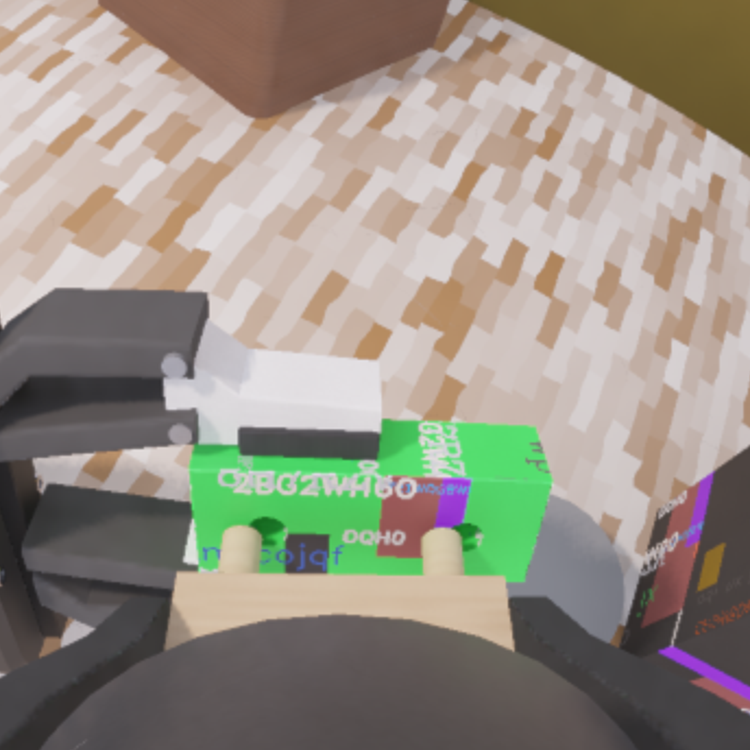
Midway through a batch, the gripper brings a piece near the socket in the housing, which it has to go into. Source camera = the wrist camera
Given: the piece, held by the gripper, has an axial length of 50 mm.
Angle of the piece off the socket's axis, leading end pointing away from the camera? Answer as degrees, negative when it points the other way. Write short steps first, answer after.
If it were straight, the piece would be seen about 44° from end-on
It's seen about 51° from end-on
Its rear end leans 51 - 44 = 7° away from the camera, so its leading end points toward the camera
Final answer: -7

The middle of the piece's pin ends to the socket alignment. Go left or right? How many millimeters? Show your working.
Leading end at (341, 537), socket at (366, 535)
Gap along the axis ≈ 0.9 mm
Pushed straight in, it lands at (341, 534)
Its miss has a component of 24.3 px left
Scale that way ≈ 4.94 px/mm
Offset = 24.3 / 4.94 = 4.9 mm
Final answer: right, 4.9 mm

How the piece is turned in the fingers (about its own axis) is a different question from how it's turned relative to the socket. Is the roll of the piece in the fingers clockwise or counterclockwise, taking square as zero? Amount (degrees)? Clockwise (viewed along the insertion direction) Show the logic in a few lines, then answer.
Across its leading end, its midline runs from (223, 535) to (459, 538)
Square in the fingers, that would run from (223, 535) to (459, 538)
So it's rolled about 0°
Final answer: 0 degrees

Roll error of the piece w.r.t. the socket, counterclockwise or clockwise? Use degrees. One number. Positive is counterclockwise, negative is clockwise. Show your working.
Across its leading end, its midline runs from (223, 535) to (459, 538)
Matched to the socket, that would run from (223, 532) to (459, 541)
So it's rolled about 3° counterclockwise
Final answer: 3

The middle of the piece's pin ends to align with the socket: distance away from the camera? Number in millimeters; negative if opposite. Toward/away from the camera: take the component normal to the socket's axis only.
0.4

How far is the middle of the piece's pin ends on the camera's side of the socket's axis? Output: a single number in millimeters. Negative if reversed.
0.4

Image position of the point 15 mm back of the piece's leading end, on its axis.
(340, 598)

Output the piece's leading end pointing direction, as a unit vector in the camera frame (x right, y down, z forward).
[0.03, -0.76, 0.65]

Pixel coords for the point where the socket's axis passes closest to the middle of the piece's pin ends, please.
(366, 538)
